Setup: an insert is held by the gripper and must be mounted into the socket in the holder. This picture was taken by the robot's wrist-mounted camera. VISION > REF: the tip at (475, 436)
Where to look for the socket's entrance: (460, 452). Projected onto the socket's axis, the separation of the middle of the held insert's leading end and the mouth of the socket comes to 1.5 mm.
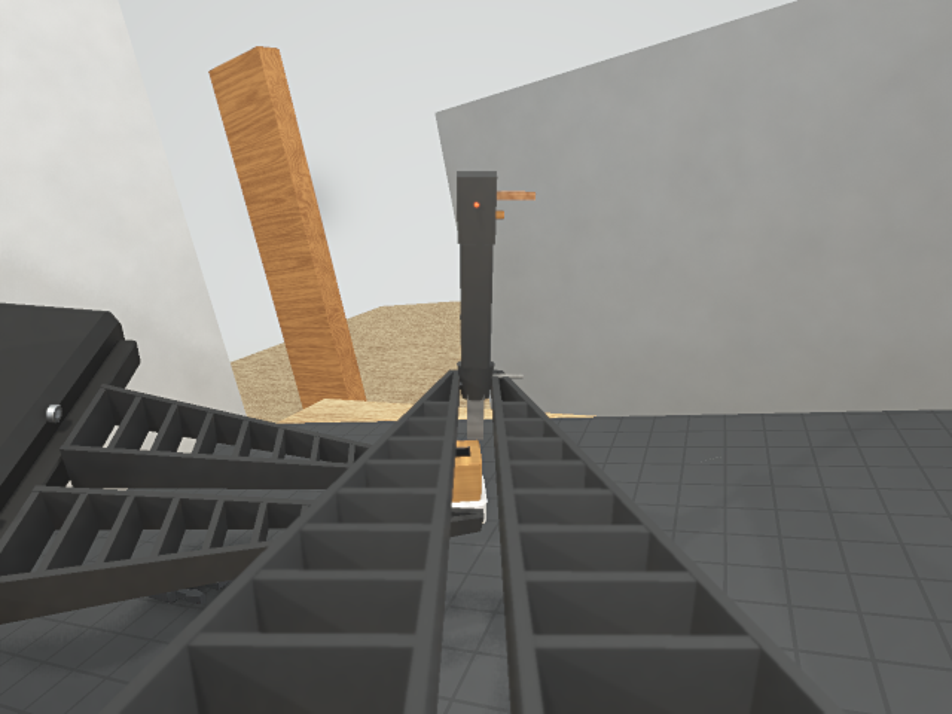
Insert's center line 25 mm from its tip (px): (475, 363)
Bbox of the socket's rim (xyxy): [450, 447, 470, 457]
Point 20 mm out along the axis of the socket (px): (459, 395)
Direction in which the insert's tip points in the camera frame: [0.00, 0.81, 0.59]
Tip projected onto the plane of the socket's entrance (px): (475, 440)

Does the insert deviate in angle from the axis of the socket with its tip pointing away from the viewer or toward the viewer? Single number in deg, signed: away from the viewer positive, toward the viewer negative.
0.0

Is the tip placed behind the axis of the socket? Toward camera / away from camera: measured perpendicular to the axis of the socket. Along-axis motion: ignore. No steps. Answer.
Yes

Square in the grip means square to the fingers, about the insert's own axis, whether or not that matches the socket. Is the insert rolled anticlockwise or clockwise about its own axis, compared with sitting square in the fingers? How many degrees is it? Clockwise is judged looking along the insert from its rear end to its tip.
Unclear from this view: probably between 16.0 deg clockwise and 14.0 deg anticlockwise. I'd look again from closer, or from another side.

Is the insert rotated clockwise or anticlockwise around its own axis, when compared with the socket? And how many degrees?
Unclear from this view: somewhere between 10.0 deg clockwise and 20.0 deg anticlockwise. A closer look or another angle would help.

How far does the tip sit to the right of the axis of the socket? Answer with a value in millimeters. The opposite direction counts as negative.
4

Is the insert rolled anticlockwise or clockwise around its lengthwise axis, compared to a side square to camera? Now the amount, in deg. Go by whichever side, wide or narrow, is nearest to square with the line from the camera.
Can't tell exactly from this view: somewhere between 16.0 deg clockwise and 14.0 deg anticlockwise. A closer look or another angle would help.
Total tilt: 0.0 deg
